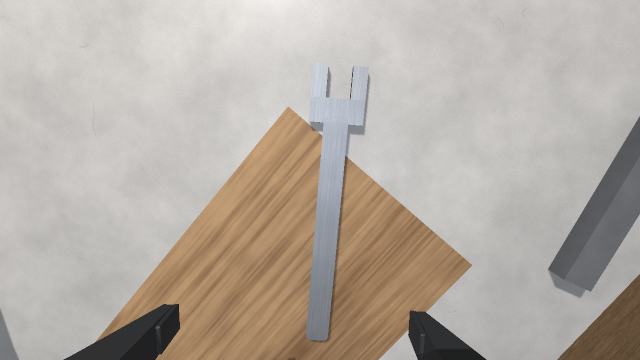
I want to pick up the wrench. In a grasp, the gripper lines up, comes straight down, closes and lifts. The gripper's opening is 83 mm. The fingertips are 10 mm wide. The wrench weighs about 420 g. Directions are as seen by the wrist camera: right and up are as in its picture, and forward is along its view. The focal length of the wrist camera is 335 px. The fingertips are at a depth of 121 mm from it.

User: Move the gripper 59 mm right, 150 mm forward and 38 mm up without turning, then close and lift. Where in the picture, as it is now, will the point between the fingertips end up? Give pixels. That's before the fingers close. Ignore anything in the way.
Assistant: [381, 195]

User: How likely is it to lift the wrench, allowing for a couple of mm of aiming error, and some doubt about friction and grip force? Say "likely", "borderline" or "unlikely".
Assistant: unlikely

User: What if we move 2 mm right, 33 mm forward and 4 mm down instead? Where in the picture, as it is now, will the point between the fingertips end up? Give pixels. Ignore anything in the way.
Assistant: [304, 297]

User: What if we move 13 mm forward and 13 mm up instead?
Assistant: [296, 273]

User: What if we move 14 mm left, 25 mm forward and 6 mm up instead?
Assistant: [266, 282]

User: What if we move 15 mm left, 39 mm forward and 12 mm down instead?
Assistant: [268, 310]
